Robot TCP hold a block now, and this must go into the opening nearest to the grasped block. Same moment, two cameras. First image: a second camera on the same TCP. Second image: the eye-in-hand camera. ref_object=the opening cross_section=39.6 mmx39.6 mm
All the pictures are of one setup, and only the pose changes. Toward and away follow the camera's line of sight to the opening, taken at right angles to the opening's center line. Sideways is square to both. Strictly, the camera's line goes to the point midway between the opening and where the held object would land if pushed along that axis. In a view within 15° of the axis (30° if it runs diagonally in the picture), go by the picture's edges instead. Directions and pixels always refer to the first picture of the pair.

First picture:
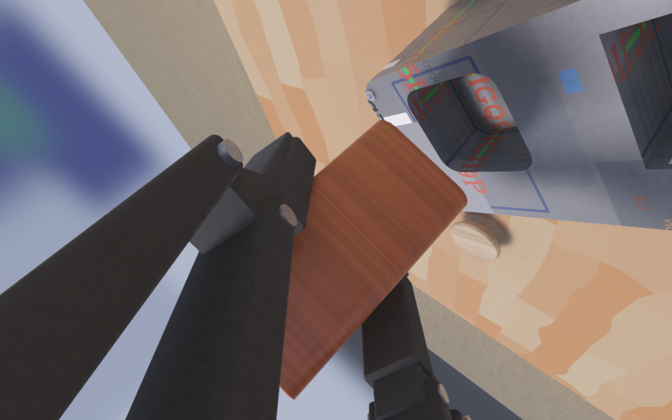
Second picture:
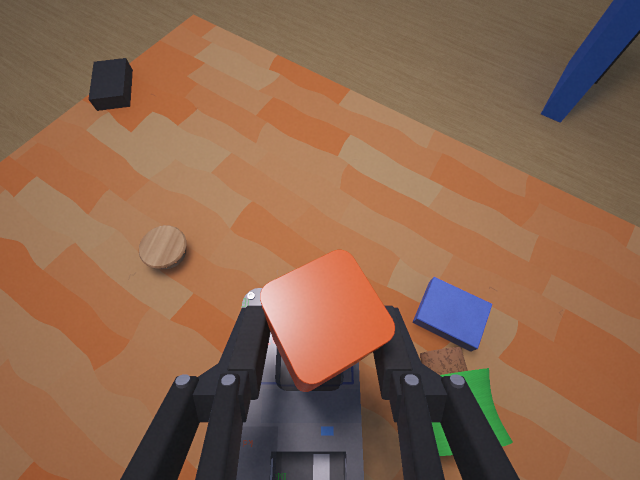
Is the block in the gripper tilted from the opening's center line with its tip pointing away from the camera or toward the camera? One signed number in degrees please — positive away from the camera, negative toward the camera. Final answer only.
+1.8
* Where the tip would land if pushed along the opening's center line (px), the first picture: (457, 121)

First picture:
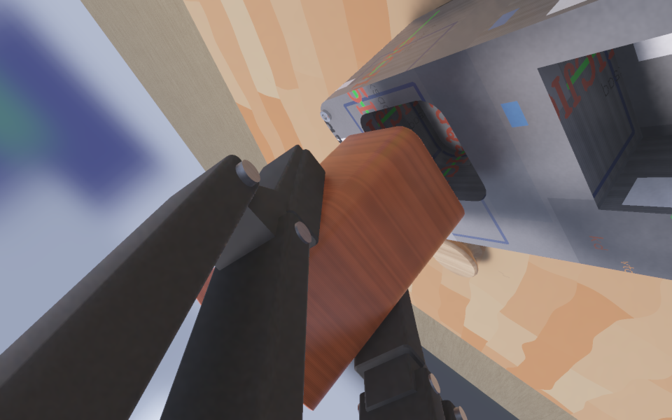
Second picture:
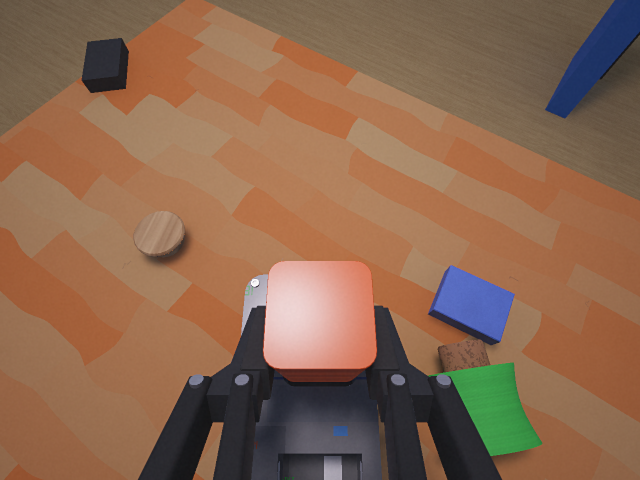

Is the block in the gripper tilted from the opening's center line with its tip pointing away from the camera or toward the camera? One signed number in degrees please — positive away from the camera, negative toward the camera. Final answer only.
0.0
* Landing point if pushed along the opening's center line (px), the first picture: (418, 156)

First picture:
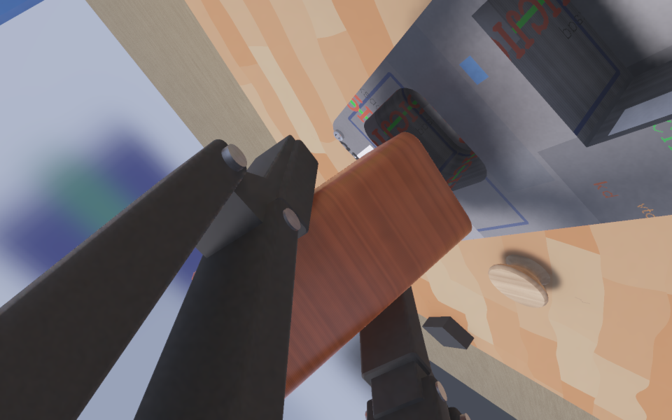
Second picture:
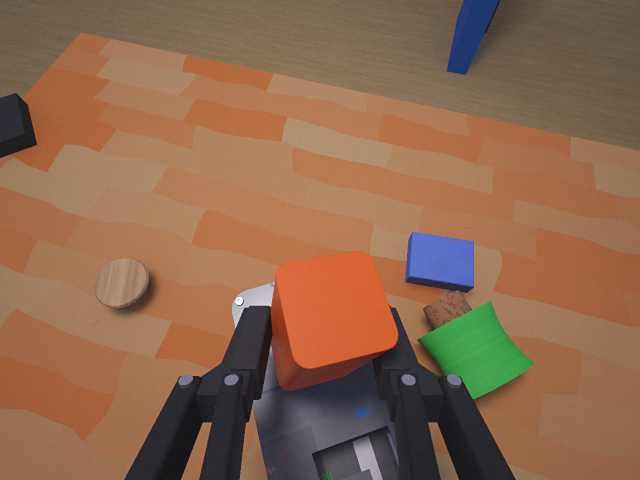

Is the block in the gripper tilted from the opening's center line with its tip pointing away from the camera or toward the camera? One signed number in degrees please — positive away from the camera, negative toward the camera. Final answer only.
+1.9
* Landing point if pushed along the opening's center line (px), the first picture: (437, 161)

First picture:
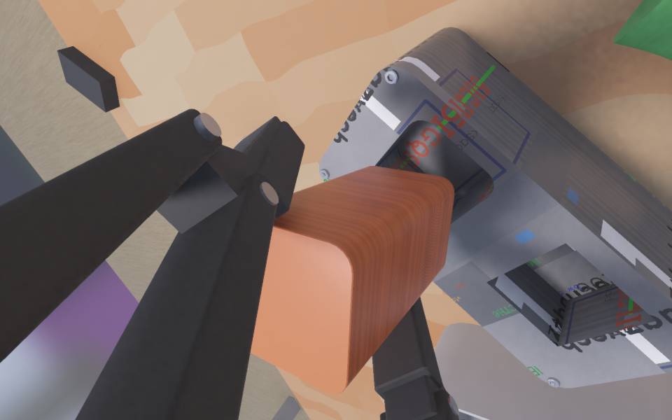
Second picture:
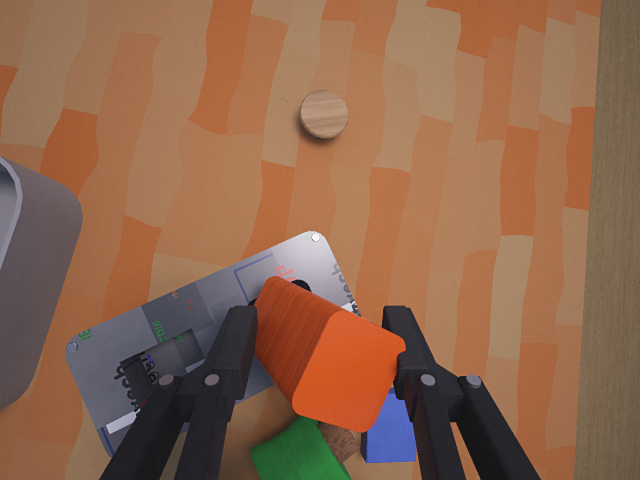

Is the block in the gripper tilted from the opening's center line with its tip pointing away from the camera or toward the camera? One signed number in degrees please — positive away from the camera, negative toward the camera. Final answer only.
+17.6
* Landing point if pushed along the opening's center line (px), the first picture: (423, 189)

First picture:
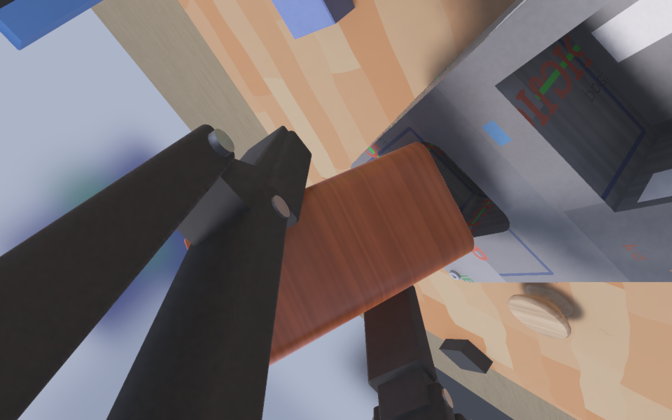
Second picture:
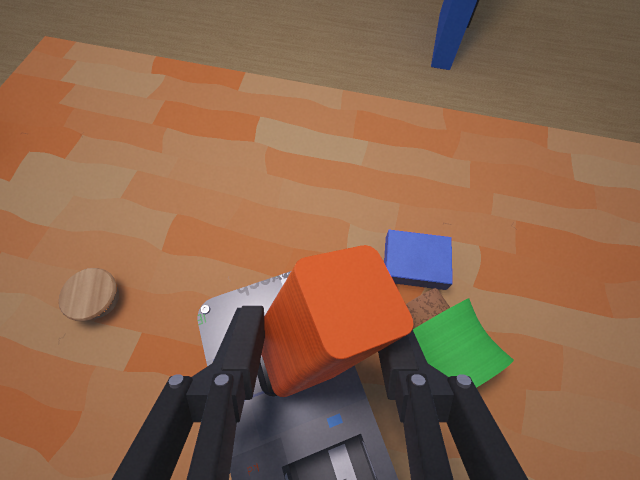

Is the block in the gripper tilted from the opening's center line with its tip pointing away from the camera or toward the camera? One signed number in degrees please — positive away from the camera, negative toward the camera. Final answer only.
+4.8
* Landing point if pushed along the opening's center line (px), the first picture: (437, 186)

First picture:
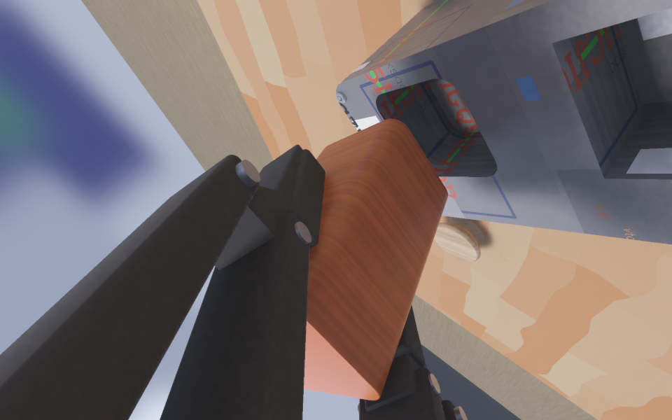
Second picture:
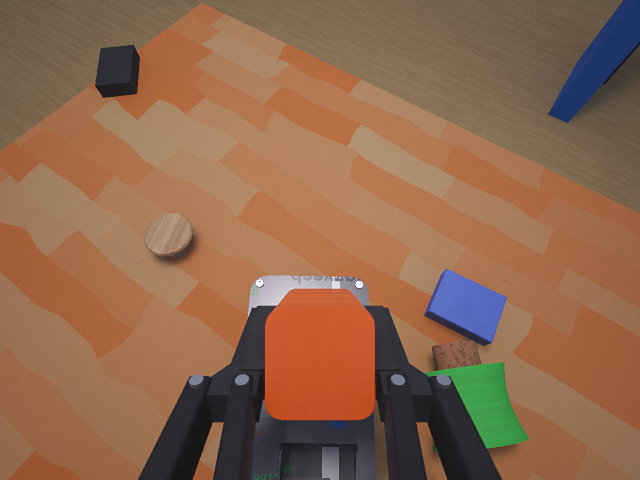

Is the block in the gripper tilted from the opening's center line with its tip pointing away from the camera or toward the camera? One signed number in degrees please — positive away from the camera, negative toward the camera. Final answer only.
+20.5
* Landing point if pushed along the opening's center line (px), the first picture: (417, 136)
